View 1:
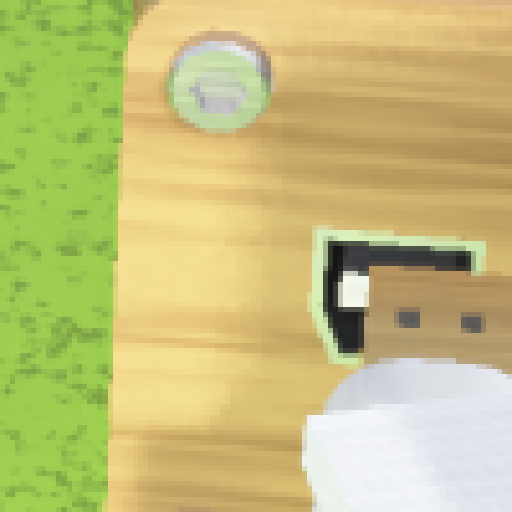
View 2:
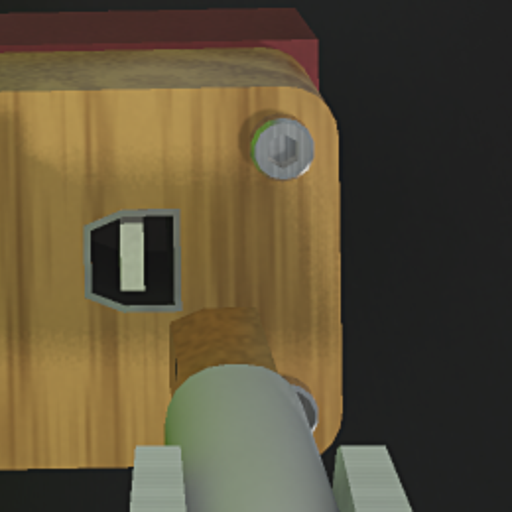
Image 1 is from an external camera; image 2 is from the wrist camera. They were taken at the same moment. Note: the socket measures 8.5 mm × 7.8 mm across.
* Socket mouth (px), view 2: x=132, y=260
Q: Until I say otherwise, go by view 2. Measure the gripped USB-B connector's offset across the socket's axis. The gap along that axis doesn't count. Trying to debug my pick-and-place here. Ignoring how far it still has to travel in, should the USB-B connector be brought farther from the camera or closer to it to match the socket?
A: Closer
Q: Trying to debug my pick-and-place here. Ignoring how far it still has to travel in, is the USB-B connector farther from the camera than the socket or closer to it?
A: Farther
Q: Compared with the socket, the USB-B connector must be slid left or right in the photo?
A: Left
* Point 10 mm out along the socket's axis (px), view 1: x=384, y=395
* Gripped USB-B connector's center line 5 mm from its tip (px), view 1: x=434, y=371
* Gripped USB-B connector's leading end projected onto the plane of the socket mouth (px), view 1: x=448, y=212
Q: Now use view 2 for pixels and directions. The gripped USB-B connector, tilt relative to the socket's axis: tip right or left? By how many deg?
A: 1° left
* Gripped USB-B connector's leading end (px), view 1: x=436, y=325
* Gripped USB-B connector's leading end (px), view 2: x=212, y=352
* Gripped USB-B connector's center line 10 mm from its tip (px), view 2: x=229, y=422
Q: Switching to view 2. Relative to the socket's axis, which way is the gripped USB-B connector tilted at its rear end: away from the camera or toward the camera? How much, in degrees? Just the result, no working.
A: 2° away
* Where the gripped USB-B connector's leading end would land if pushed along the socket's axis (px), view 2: x=199, y=287
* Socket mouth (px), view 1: x=395, y=301
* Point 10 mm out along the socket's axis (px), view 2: x=137, y=310
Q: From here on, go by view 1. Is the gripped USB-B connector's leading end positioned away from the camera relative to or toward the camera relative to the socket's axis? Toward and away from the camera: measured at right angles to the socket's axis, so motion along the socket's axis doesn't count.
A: Toward
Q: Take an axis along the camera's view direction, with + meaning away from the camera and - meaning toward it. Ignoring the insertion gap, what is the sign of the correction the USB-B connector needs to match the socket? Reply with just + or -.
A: +
